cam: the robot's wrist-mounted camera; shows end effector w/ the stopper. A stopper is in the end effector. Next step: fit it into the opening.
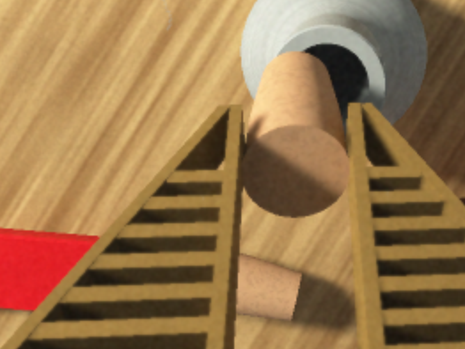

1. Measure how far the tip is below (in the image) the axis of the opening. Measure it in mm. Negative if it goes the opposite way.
-1
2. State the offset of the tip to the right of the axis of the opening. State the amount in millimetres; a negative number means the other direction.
-5
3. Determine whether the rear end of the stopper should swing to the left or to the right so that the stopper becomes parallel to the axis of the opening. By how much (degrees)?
left, 4°
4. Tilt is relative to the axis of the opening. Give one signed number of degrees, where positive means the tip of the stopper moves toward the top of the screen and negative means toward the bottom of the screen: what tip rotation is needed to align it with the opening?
-18
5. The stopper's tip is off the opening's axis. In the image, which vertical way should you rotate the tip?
Down
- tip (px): (295, 82)
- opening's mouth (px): (326, 85)
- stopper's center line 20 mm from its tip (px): (295, 151)
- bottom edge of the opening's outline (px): (326, 127)
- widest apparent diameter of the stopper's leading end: 68 px
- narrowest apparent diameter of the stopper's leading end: 60 px
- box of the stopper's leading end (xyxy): [261, 51, 329, 112]
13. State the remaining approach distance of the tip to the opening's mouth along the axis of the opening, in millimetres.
Unclear from nearly end-on: roughly 0 to 5 mm. A look from the side would settle it.
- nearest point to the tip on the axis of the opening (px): (326, 87)
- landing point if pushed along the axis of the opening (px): (296, 80)
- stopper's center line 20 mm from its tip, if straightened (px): (283, 107)
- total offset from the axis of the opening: 5 mm
